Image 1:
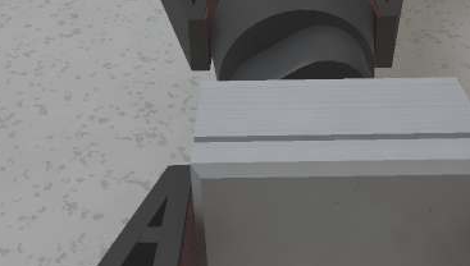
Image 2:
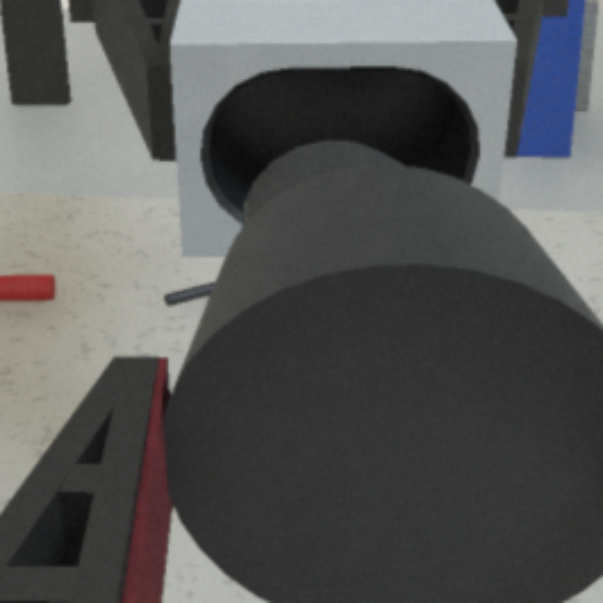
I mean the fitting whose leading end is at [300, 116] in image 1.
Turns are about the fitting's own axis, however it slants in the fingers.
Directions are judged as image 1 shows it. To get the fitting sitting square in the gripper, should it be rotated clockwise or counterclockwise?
Clockwise

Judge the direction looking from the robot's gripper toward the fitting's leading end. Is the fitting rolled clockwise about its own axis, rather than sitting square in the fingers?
Yes

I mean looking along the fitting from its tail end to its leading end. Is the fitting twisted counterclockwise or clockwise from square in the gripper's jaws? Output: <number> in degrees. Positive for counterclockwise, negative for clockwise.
-31
